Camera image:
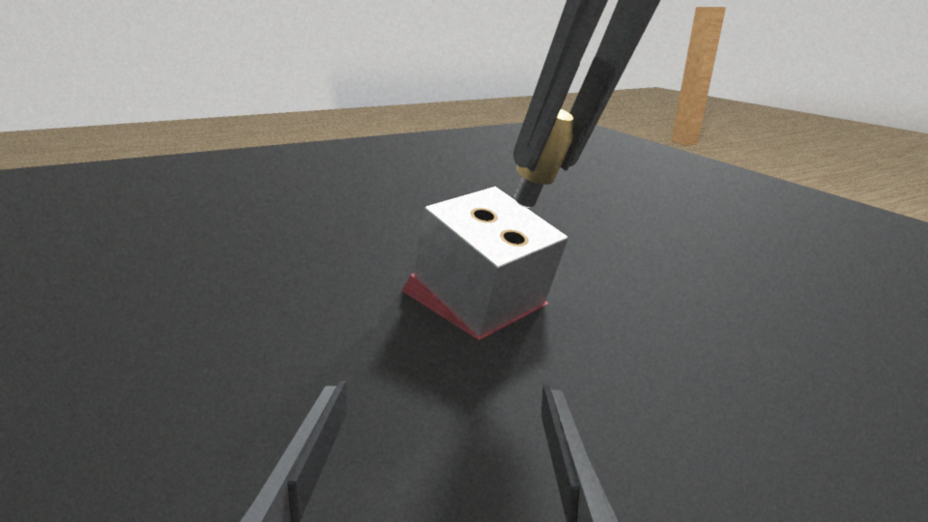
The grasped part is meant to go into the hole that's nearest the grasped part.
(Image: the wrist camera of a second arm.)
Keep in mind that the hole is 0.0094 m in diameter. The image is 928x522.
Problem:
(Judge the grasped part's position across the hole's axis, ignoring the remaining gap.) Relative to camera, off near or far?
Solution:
Far

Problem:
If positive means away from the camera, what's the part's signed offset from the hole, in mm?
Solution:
+3.0 mm

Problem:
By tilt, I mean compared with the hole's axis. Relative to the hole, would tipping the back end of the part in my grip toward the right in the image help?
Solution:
No
